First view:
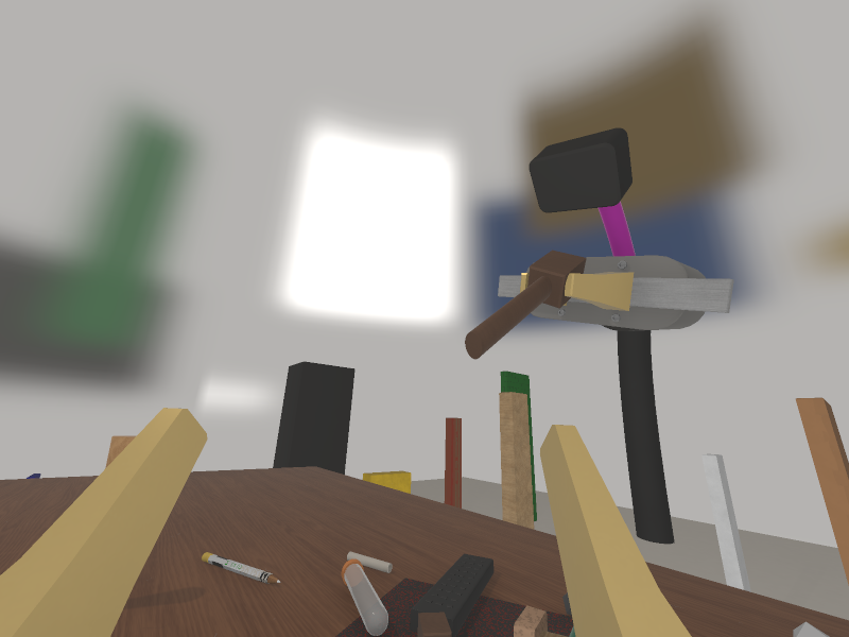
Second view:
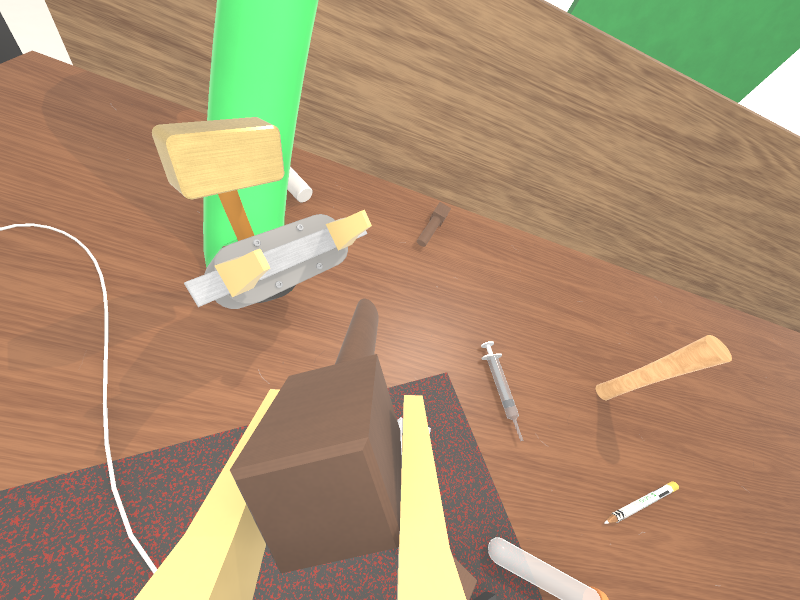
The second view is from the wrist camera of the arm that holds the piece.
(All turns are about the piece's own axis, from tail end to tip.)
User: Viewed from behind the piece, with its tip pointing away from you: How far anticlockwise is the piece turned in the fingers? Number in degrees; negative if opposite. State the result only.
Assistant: +16.5
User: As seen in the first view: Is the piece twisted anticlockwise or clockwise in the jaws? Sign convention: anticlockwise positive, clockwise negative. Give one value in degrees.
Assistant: -16.5
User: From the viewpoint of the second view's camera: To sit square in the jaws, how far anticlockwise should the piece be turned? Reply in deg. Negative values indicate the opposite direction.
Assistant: -16.5
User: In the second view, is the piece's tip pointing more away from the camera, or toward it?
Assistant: Away
